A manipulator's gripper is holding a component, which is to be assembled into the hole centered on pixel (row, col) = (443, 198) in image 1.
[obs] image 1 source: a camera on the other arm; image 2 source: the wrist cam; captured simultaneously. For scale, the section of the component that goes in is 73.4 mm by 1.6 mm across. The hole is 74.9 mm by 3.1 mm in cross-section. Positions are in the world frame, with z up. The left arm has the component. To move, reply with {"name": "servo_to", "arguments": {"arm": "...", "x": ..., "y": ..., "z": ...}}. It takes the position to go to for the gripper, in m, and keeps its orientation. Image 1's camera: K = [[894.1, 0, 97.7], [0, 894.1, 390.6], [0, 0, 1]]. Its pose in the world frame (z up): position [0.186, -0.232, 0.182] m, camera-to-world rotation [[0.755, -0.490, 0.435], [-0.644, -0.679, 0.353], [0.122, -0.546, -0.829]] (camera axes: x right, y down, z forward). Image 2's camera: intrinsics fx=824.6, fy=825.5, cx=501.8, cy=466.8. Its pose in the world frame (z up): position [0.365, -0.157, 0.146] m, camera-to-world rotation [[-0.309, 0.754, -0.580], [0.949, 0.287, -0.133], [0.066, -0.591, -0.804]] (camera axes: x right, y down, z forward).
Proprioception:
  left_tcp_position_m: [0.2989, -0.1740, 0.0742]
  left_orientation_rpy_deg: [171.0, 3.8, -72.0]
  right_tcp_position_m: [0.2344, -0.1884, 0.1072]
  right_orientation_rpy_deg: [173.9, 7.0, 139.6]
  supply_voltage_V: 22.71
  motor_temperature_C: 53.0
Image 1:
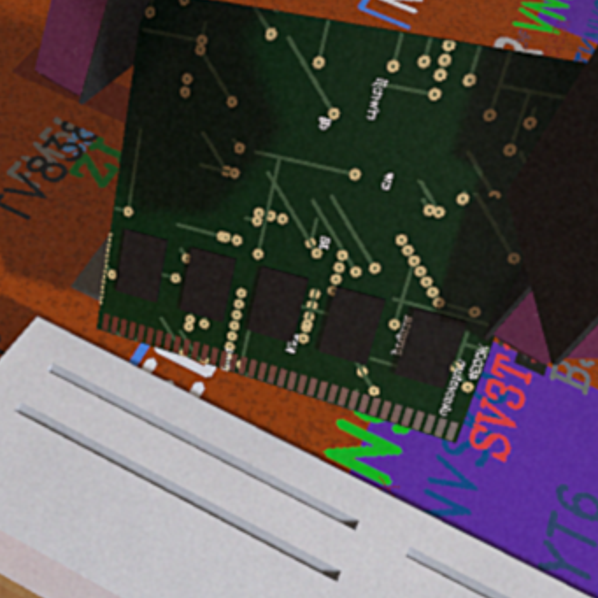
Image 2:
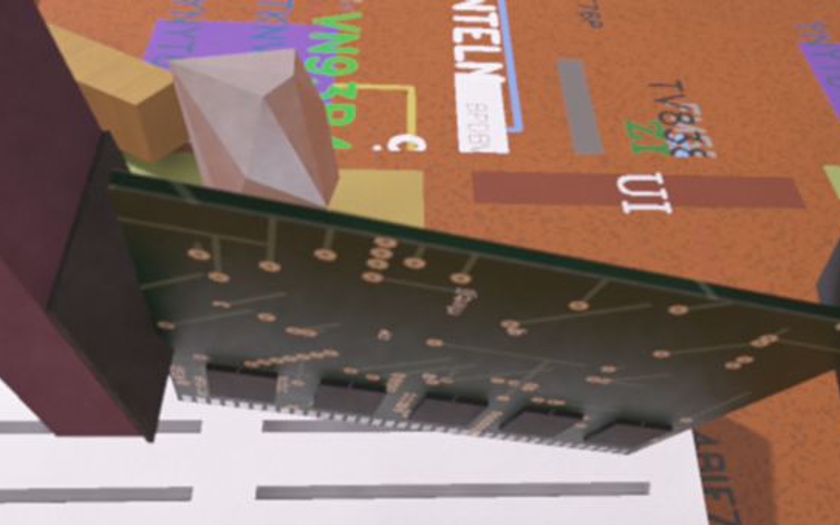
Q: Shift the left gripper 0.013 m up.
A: {"name": "servo_to", "arguments": {"arm": "left", "x": 0.2989, "y": -0.1740, "z": 0.0872}}
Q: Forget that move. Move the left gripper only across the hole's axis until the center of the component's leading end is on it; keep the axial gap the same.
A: {"name": "servo_to", "arguments": {"arm": "left", "x": 0.2961, "y": -0.1679, "z": 0.0743}}
